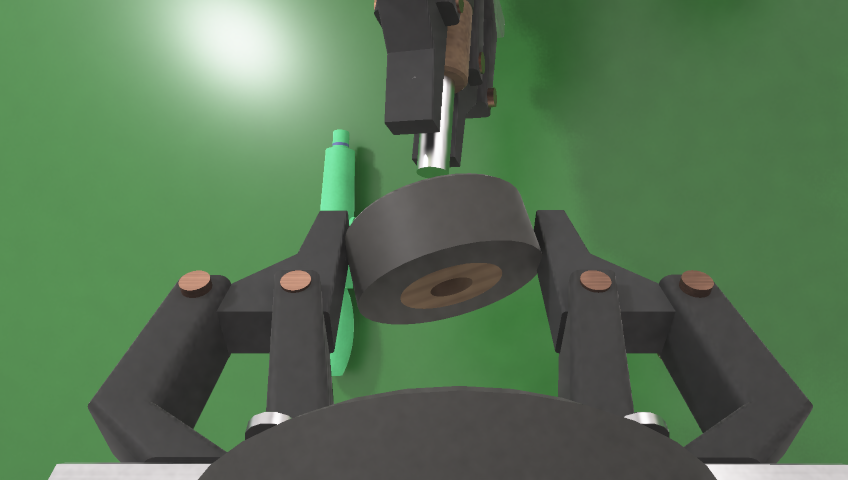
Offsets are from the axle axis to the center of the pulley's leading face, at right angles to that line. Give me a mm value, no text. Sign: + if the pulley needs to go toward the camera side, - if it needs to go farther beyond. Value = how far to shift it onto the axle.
1
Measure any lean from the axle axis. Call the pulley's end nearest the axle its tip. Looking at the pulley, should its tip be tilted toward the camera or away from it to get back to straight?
toward
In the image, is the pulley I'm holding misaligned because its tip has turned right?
No
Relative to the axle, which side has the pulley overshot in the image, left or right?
Right
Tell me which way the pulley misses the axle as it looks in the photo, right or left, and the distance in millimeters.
Right, 1 millimeter
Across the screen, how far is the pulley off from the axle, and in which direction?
1 mm to the right
